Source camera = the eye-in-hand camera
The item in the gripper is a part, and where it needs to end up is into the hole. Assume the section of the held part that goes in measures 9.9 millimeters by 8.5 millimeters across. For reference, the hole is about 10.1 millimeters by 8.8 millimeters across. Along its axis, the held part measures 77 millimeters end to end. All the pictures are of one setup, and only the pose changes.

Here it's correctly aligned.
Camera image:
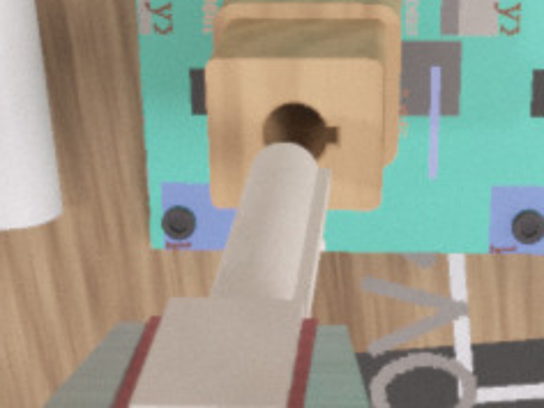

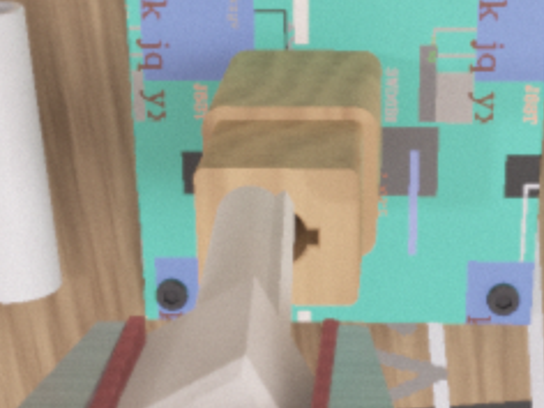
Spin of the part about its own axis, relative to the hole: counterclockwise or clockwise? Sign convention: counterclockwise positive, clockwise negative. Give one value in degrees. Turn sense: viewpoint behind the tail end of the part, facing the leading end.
29
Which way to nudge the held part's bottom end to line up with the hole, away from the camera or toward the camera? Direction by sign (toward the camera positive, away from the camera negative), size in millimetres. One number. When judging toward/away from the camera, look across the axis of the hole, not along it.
-11
